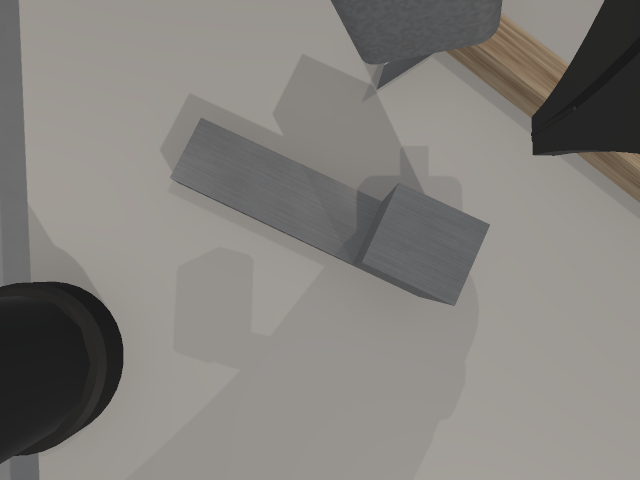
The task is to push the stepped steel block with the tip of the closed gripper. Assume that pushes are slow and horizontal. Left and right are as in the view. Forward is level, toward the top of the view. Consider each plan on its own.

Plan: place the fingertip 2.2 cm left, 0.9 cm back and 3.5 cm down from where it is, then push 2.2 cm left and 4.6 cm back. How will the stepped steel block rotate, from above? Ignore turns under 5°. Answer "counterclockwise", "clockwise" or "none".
clockwise

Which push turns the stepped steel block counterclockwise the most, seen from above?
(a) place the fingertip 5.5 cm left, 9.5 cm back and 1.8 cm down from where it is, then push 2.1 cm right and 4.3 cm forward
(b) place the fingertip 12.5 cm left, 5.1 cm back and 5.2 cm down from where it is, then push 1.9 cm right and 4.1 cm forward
(a)

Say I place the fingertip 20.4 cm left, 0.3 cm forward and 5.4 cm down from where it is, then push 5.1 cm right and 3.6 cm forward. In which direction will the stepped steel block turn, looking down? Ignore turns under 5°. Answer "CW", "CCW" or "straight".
CW
